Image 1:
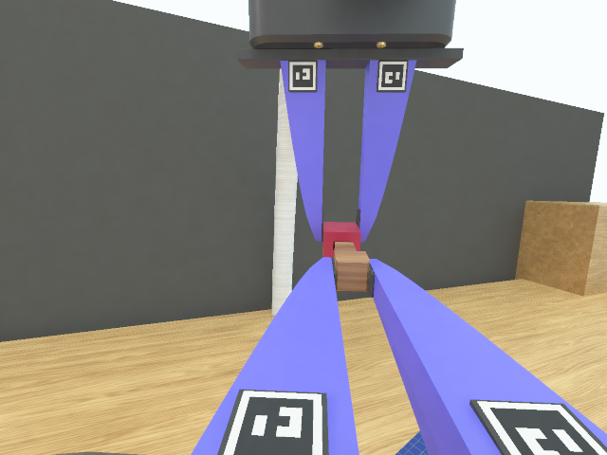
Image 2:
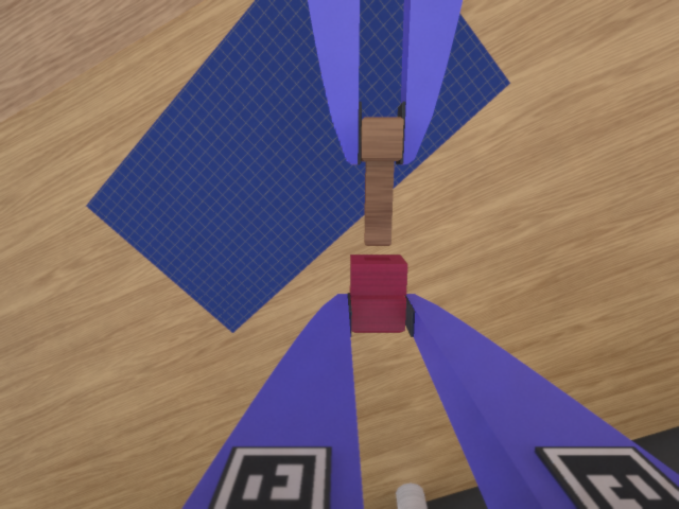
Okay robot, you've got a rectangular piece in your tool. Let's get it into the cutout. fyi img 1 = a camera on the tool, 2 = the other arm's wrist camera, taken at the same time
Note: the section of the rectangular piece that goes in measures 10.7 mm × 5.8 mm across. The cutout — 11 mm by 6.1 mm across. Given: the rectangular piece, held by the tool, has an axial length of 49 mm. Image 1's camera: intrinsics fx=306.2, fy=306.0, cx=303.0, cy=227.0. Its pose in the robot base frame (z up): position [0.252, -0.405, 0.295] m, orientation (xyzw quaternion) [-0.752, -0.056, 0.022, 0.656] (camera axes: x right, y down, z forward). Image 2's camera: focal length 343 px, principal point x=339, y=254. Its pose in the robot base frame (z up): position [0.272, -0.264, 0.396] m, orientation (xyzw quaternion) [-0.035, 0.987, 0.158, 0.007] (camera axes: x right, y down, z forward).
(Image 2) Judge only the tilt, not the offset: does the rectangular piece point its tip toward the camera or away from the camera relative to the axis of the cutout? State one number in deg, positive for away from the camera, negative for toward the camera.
+1

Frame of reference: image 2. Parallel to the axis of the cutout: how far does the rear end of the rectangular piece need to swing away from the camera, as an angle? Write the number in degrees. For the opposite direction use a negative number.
+1

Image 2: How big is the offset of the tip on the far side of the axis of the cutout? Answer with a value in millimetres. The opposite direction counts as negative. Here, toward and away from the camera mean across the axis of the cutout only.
-2
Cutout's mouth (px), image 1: x=341, y=246
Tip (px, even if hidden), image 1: x=343, y=246
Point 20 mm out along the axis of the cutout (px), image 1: x=344, y=256
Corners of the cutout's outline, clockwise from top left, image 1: x=333, y=241, x=351, y=241, x=350, y=250, x=332, y=250
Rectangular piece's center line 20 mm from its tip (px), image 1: x=346, y=256
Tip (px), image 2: x=377, y=244
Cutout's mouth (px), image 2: x=377, y=258
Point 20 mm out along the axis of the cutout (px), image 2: x=378, y=211
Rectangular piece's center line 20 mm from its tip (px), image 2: x=378, y=195
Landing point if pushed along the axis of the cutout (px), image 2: x=376, y=259
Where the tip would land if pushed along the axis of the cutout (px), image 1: x=342, y=243
